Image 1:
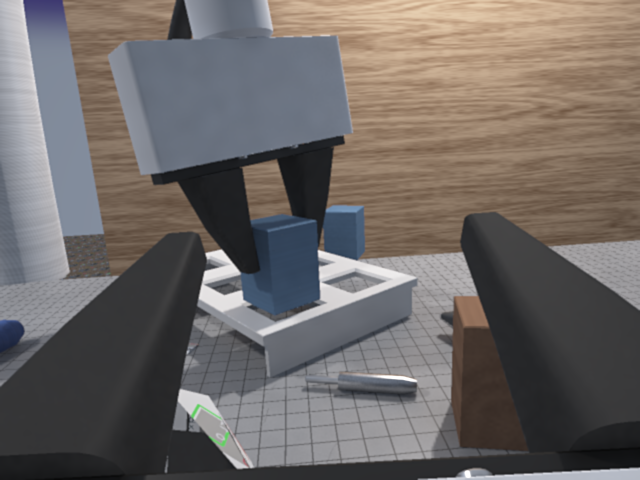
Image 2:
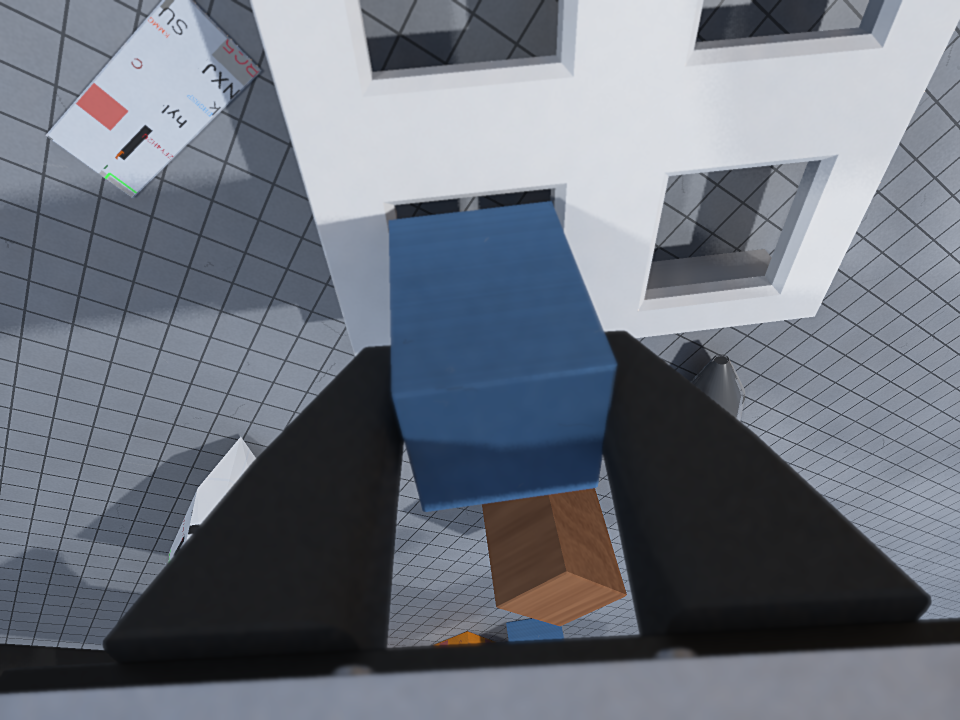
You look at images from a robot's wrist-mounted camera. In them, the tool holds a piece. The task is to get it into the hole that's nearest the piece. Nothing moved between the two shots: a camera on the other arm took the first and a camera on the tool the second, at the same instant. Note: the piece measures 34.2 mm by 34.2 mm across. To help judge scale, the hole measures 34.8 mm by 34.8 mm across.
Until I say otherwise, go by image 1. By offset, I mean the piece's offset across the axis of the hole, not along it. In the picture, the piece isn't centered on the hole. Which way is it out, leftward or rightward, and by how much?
Leftward, 1 mm
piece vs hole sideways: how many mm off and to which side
1 mm, left
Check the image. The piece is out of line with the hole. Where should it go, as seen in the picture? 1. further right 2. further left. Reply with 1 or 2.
1
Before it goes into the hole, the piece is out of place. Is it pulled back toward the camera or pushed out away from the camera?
Pulled back
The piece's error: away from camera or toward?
Toward the camera.
